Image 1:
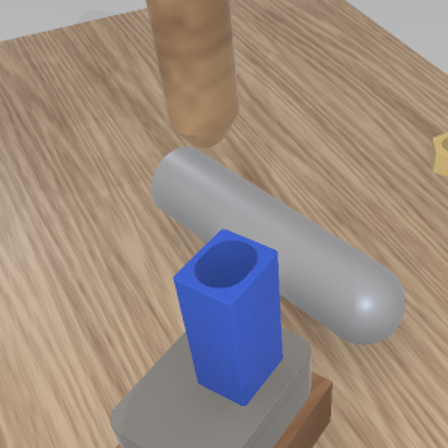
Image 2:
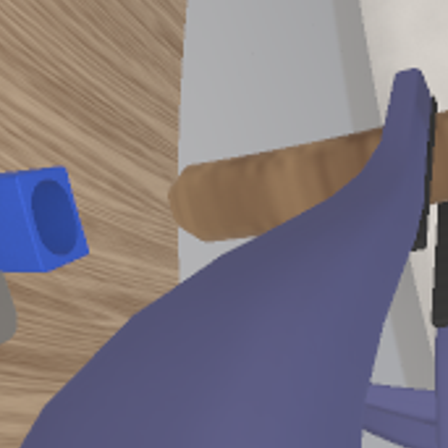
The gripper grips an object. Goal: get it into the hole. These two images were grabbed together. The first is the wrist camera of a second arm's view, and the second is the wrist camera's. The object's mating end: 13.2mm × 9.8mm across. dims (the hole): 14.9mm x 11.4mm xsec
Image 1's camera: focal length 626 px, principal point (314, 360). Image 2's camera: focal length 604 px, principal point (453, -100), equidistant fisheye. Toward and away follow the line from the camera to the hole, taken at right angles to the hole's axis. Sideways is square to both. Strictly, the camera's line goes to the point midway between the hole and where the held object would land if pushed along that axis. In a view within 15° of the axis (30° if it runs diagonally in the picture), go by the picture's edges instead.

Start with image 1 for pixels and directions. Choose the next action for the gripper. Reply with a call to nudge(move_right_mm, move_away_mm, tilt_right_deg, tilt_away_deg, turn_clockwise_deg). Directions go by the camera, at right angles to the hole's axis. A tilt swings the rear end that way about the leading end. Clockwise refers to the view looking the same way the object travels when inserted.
nudge(0.2, -0.2, 0, 0, 0)

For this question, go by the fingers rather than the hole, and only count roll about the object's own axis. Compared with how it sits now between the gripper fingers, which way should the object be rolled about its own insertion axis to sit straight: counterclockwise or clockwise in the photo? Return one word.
counterclockwise

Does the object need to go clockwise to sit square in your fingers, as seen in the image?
No

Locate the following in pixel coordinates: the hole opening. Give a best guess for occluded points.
(226, 263)

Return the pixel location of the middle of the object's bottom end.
(207, 135)

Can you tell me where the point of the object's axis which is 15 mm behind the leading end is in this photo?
(195, 47)

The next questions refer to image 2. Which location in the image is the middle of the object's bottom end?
(179, 206)

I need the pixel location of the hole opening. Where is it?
(54, 217)

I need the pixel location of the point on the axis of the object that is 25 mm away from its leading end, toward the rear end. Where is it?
(316, 184)

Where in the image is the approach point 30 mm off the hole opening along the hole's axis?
(180, 205)

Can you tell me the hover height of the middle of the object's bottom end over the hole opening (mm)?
30 mm

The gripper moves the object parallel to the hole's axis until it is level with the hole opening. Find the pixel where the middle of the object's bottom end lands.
(53, 217)

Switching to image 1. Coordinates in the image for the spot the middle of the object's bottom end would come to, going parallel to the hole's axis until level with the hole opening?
(225, 262)
